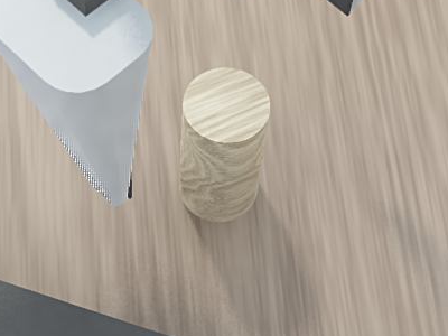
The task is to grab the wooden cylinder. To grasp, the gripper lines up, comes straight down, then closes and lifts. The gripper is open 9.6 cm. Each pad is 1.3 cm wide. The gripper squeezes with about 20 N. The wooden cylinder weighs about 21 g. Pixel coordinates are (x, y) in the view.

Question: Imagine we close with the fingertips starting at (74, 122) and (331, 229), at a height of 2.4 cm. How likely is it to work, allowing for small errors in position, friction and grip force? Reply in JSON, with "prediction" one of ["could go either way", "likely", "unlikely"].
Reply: {"prediction": "likely"}
